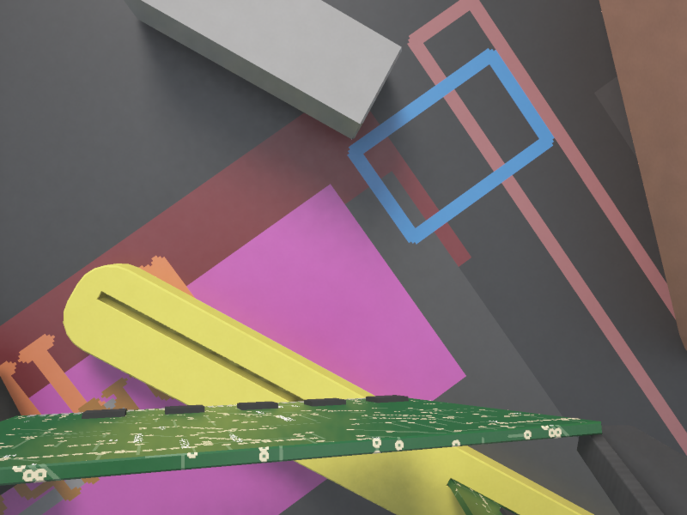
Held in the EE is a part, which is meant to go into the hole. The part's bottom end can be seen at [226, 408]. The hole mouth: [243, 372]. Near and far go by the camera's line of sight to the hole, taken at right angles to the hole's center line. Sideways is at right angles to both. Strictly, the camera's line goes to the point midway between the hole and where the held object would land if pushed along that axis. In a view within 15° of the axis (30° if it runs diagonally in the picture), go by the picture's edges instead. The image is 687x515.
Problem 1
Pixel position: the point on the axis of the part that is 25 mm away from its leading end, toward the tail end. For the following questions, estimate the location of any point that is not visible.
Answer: [243, 418]
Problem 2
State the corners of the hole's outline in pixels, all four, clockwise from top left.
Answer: [106, 294], [378, 439], [374, 447], [101, 301]
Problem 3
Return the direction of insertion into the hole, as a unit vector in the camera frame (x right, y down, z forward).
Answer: [-0.08, -0.04, 1.00]
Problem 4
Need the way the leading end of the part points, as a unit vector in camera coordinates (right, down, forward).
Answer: [-0.32, 0.18, 0.93]
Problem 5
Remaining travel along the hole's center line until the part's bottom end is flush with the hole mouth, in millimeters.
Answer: Can't tell exactly from nearly end-on: roughly 13 to 28 mm. A look from the side would help.
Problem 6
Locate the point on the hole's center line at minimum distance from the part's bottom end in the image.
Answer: [234, 395]
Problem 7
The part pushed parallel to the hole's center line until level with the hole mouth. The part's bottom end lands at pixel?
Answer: [236, 383]
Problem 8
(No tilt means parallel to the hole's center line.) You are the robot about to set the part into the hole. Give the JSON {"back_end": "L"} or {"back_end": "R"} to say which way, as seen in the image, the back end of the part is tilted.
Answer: {"back_end": "R"}
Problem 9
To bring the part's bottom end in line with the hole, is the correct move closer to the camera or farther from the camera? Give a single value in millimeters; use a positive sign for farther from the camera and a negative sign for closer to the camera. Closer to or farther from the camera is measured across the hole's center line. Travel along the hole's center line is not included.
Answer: -3.3
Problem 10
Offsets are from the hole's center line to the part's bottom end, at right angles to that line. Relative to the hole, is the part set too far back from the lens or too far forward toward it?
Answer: Too far back from the lens, 3.3 mm.
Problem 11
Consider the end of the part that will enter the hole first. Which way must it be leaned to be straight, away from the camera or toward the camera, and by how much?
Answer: Toward the camera, 17°
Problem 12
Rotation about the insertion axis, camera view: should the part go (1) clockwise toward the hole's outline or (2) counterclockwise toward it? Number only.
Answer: 1
